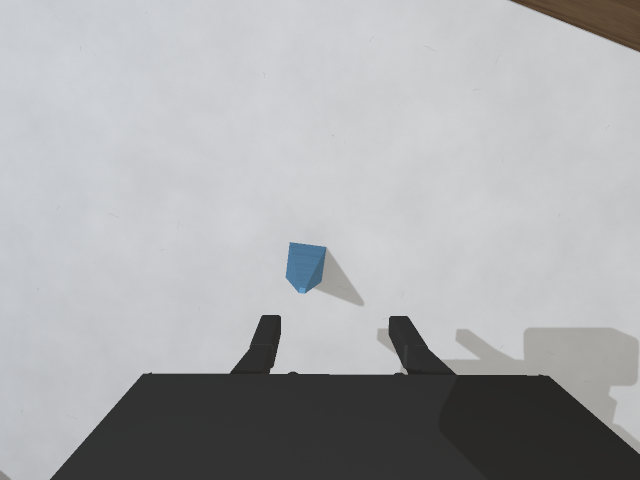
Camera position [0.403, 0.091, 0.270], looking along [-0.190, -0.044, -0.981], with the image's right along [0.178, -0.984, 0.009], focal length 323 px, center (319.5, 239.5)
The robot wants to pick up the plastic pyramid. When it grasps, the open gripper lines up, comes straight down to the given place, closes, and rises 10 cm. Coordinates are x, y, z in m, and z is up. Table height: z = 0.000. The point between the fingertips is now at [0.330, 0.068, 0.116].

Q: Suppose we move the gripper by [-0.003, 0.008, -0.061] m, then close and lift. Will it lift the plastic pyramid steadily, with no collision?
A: Yes.

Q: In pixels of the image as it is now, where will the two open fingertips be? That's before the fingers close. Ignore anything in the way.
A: [278, 287] and [356, 288]

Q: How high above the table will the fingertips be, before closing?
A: 0.055 m

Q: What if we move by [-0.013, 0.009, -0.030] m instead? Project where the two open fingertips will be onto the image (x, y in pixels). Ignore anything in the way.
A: [268, 320] and [358, 321]

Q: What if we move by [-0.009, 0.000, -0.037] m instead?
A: [285, 311] and [372, 311]
